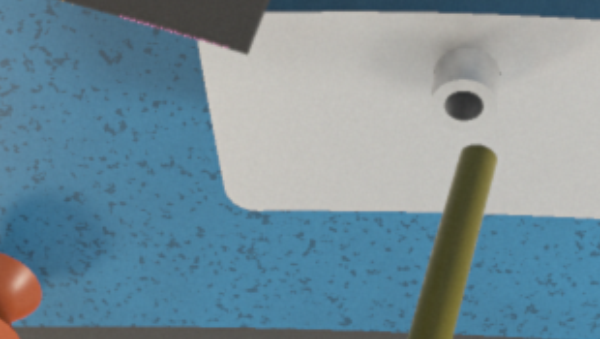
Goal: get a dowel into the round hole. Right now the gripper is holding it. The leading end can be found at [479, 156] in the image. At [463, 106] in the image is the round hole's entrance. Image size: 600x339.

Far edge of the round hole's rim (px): [462, 120]

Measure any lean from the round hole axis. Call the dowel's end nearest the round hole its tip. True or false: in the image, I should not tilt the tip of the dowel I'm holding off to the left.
False

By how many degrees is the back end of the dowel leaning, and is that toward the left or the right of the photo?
8.3°, toward the left.

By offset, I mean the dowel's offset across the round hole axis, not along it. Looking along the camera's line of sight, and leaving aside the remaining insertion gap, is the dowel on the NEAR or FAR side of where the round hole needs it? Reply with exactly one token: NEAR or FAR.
FAR

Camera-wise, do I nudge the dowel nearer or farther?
nearer

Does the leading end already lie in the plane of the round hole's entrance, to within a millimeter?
No
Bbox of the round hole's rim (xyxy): [444, 90, 483, 120]
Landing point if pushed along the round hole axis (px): [481, 115]
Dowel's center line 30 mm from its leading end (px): [439, 303]
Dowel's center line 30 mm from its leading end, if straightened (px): [470, 299]

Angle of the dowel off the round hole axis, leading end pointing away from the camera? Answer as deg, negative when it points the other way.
-3.1

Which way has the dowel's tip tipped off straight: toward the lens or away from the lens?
Toward the lens, by 3.1°.
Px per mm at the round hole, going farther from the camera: 4.8
